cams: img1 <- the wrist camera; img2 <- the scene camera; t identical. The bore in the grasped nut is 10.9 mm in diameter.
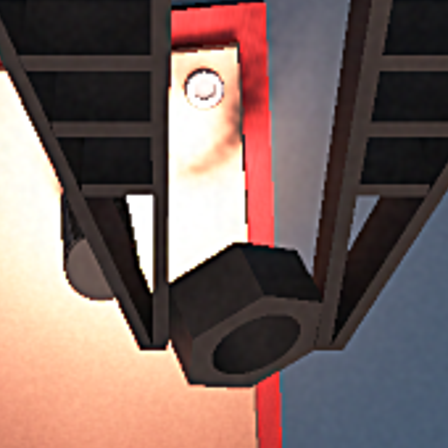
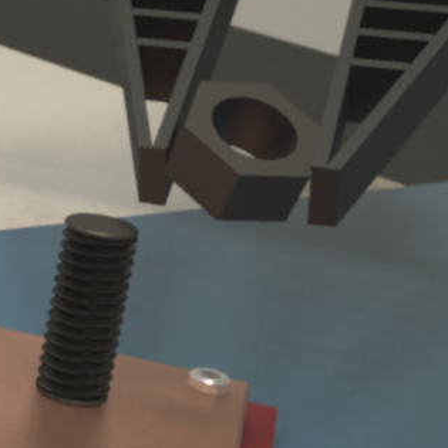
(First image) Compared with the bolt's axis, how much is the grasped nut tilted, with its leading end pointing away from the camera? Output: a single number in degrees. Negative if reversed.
-30
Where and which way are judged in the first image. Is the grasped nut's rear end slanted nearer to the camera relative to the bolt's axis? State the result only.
No
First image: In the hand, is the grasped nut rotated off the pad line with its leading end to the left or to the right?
Left
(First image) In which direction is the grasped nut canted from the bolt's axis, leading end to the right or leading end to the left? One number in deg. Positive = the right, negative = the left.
-8
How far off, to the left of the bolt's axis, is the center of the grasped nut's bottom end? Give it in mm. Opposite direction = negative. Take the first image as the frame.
-14.3
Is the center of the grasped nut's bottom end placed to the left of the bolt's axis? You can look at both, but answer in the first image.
No
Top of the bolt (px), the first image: [102, 267]
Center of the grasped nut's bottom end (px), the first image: [229, 289]
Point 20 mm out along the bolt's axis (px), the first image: [111, 340]
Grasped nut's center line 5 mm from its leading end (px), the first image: [244, 321]
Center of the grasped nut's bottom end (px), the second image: [230, 175]
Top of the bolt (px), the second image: [102, 223]
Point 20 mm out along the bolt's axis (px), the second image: [129, 73]
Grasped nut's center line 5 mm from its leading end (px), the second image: [244, 147]
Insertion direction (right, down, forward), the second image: [-0.13, 0.96, 0.25]
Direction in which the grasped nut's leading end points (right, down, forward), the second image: [-0.18, 0.69, 0.70]
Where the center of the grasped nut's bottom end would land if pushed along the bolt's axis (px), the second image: [215, 247]
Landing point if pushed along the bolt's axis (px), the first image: [217, 257]
